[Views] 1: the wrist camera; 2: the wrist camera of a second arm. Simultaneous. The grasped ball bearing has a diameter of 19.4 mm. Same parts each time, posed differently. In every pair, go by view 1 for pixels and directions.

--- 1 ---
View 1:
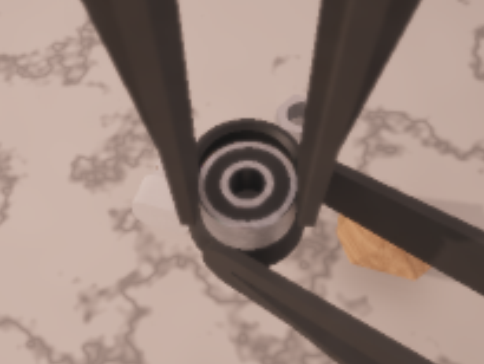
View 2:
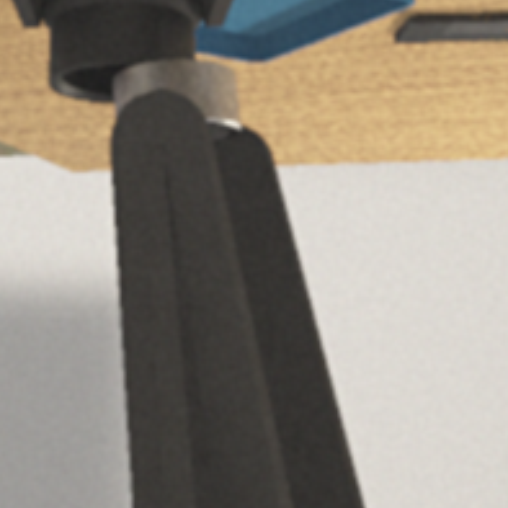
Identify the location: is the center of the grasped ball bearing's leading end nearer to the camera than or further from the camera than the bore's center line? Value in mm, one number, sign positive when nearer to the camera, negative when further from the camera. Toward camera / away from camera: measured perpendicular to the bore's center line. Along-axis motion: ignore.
10.1

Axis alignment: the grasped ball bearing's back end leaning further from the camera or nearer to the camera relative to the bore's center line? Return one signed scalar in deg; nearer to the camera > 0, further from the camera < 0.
2

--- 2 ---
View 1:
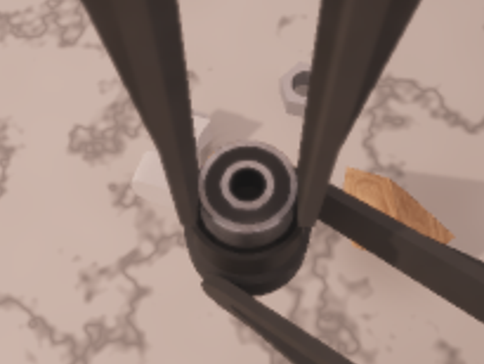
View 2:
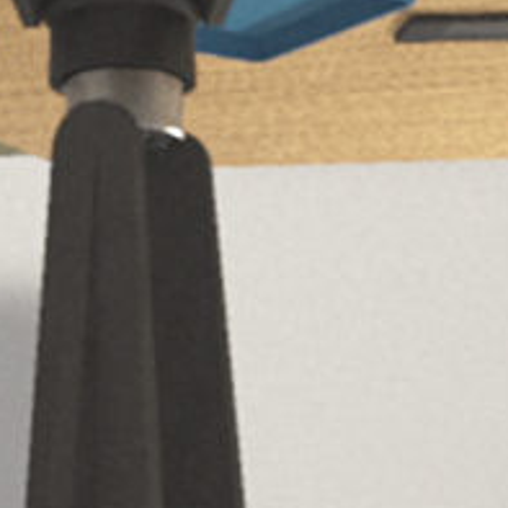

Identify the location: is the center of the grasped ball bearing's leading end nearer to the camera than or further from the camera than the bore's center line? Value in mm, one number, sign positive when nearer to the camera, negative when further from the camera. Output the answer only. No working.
0.4

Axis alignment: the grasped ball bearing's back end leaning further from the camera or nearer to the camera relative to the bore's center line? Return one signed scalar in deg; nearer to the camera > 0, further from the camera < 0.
0
